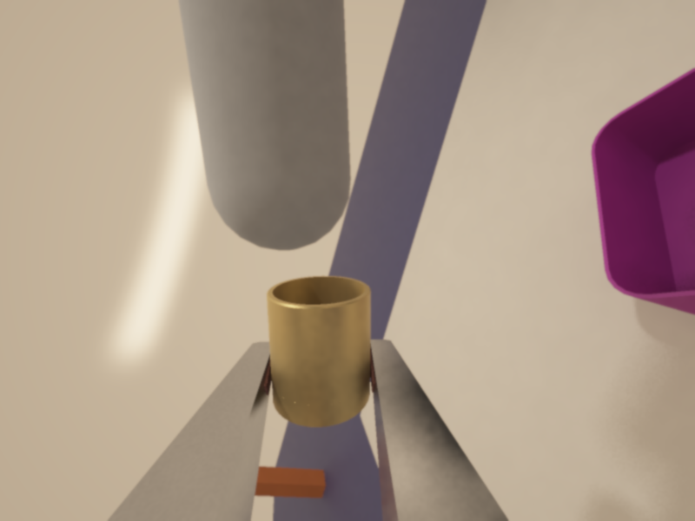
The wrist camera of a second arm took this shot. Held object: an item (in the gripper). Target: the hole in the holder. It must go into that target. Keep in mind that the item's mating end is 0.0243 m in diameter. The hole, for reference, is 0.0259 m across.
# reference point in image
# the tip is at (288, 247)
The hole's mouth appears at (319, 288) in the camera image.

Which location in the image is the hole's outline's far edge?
(317, 276)
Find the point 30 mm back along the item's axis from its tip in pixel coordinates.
(271, 67)
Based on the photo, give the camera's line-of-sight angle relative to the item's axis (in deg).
78.2°
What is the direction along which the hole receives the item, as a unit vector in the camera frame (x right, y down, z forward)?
[0.01, 0.98, 0.18]
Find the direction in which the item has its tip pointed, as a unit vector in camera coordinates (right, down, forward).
[0.04, 0.97, 0.24]
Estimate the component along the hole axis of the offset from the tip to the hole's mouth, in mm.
15.9 mm
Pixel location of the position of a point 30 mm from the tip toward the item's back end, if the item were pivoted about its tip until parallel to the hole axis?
(280, 71)
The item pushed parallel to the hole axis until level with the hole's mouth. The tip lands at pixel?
(292, 327)
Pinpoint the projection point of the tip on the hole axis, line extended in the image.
(318, 232)
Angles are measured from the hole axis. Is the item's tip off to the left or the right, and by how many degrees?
The right, 2.5°
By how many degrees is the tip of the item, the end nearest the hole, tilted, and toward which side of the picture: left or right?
2.5° to the right
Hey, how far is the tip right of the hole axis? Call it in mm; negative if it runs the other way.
-6.6
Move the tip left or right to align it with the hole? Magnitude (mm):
right, 6.6 mm
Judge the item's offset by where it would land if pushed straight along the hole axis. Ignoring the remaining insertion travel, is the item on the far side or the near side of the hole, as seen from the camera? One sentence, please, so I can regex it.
It is on the near side.
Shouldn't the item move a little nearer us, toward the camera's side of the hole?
No
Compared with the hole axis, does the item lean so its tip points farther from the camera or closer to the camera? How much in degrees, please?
farther, 3.1°
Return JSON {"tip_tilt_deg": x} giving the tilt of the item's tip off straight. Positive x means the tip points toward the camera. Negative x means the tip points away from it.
{"tip_tilt_deg": -3.1}
